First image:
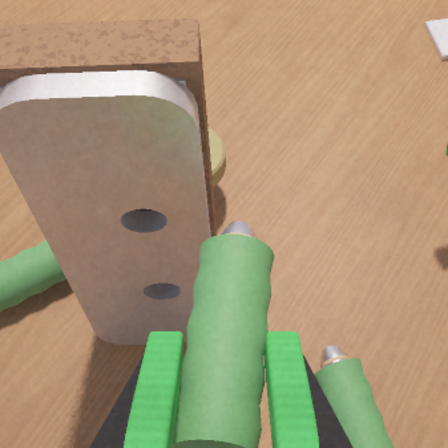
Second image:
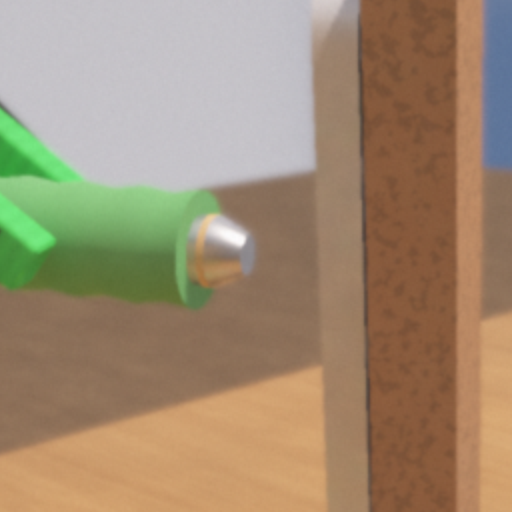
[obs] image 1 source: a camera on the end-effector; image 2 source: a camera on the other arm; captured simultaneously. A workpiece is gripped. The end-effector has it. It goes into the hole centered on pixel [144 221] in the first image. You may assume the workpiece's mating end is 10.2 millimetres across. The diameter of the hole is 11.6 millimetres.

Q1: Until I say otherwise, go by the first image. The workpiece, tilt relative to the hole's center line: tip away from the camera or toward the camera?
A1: away
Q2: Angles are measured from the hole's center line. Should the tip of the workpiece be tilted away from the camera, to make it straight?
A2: No
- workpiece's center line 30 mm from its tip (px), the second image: (58, 237)
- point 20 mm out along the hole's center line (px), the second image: (215, 281)
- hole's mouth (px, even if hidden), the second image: (338, 281)
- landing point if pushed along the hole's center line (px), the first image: (238, 197)
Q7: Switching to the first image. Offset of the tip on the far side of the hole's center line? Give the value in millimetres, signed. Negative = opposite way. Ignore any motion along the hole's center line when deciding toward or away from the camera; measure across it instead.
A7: -10.7
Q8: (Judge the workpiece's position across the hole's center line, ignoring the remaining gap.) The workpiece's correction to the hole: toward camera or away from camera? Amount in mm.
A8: Away from camera, 10.7 mm.
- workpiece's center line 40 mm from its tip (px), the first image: (219, 401)
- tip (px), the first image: (240, 227)
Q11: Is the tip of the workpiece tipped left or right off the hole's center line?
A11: right
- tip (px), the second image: (247, 254)
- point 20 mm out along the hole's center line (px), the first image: (140, 295)
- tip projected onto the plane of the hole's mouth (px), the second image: (306, 254)
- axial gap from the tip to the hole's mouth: 8.5 mm
